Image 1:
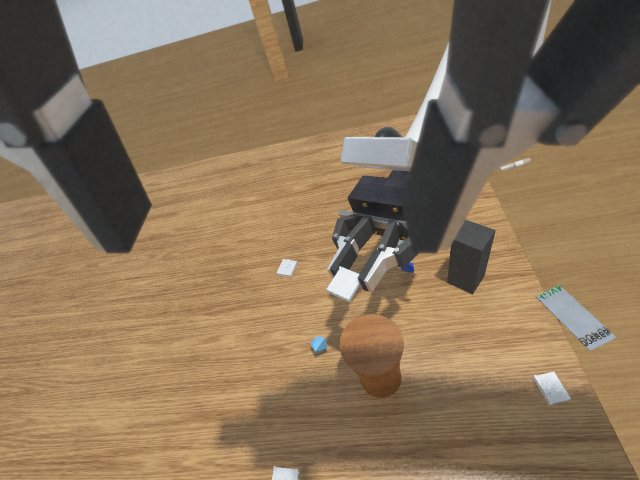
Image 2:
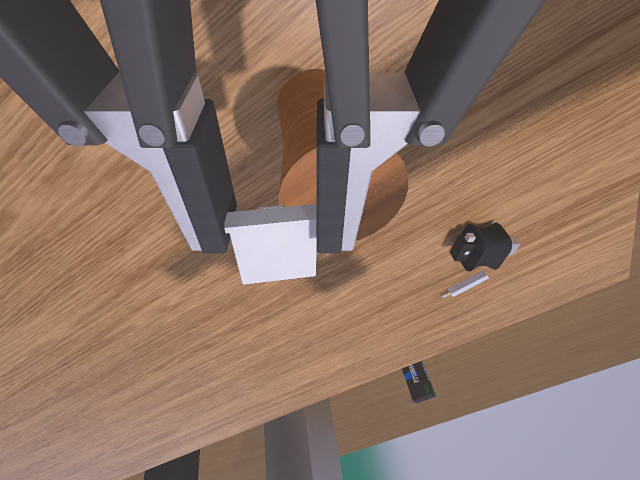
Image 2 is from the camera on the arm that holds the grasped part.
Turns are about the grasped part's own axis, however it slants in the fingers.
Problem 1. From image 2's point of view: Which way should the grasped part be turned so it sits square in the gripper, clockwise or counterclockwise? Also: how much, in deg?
Clockwise, 9°
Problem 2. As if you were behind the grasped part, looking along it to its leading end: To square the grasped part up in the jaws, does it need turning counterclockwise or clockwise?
Clockwise
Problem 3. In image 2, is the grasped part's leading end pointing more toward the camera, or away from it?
Away
